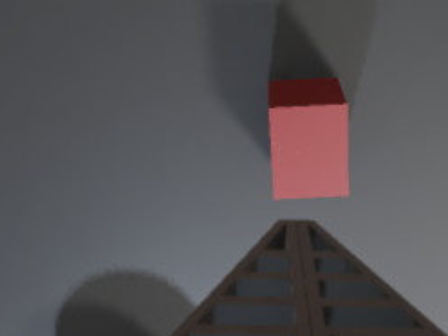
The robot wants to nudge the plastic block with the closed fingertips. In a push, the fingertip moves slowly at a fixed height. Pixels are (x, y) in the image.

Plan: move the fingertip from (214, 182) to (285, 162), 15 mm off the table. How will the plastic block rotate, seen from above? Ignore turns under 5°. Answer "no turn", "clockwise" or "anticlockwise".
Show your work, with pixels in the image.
In the image, it goes mostly right.
The center of mass is at (306, 136).
The push's line passes below the center of mass.
Pushing right, below the center of mass, turns it counterclockwise.
Answer: anticlockwise
